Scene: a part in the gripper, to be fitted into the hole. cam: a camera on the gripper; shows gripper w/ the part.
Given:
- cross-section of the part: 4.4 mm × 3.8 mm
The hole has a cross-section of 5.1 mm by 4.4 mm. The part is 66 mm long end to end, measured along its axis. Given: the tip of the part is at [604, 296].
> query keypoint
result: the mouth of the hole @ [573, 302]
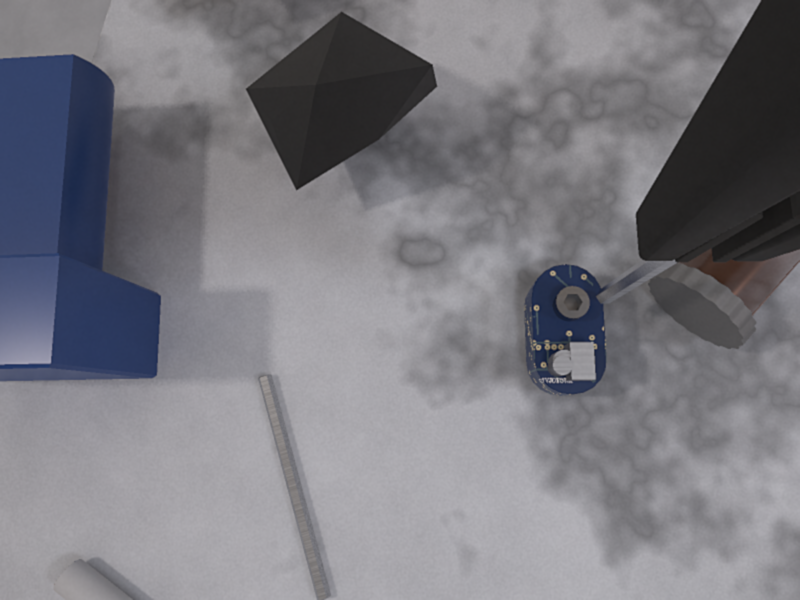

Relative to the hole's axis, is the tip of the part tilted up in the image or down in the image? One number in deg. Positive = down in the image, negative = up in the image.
2
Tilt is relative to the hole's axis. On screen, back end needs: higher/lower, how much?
Lower, 2°
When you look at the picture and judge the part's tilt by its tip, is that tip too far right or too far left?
The tip is too far left.
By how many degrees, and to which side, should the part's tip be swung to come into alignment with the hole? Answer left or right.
4 degrees, right
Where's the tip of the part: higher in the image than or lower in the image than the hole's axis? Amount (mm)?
higher, 1 mm
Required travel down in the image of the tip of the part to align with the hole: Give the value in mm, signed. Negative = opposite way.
1
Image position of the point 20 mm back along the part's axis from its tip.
[631, 278]
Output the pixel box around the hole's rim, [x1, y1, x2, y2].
[563, 293, 582, 310]
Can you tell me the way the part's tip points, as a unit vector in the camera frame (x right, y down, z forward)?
[0.00, 0.20, 0.98]
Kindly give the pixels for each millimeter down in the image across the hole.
3.7
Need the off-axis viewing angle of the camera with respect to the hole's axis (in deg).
15°
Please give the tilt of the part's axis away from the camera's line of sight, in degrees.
21°
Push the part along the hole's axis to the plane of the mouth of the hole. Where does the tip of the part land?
[602, 297]
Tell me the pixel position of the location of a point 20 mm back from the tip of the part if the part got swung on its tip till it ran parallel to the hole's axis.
[625, 281]
